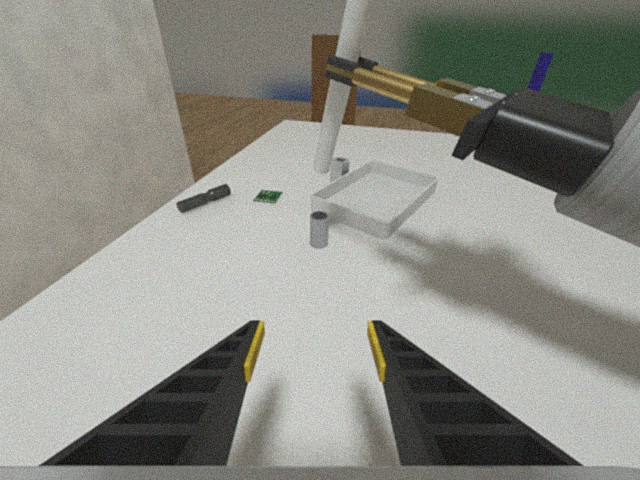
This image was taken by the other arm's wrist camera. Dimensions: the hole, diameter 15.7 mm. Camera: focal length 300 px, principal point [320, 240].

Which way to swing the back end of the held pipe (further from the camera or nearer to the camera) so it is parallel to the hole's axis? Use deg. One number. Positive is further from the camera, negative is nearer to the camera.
14.5

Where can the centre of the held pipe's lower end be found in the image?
[321, 168]

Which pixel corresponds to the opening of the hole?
[319, 215]

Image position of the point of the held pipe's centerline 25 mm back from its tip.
[326, 143]

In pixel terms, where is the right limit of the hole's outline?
[327, 215]

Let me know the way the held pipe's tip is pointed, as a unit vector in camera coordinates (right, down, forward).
[-0.19, 0.64, 0.75]

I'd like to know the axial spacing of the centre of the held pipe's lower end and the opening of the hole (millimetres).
48.9

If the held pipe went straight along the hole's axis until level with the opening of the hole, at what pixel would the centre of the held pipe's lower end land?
[319, 216]
